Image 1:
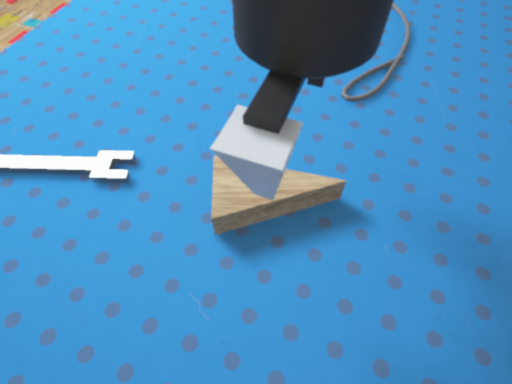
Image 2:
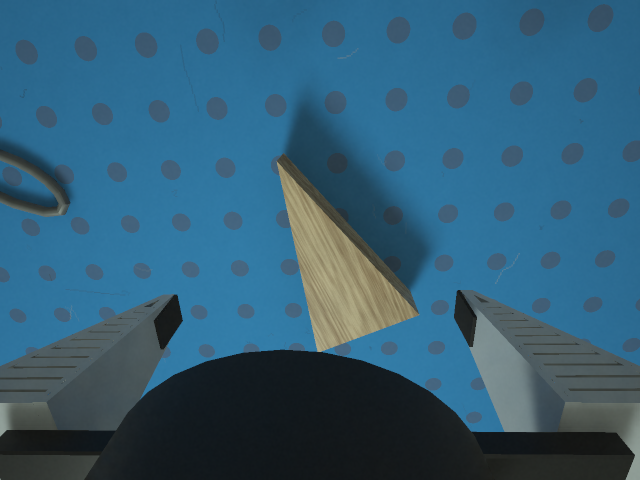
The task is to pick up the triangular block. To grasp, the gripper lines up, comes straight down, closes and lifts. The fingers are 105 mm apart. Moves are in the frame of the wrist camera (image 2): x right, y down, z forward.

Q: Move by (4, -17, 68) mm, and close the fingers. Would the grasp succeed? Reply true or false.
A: true

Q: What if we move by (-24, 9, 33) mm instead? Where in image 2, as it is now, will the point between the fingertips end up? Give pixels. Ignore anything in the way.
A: (265, 312)

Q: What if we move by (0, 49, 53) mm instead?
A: (316, 380)

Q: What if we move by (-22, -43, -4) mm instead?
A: (255, 191)

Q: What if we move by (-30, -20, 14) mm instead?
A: (245, 251)

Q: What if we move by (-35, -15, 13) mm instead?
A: (232, 264)

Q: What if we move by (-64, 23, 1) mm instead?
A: (148, 365)

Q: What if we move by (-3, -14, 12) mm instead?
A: (308, 266)
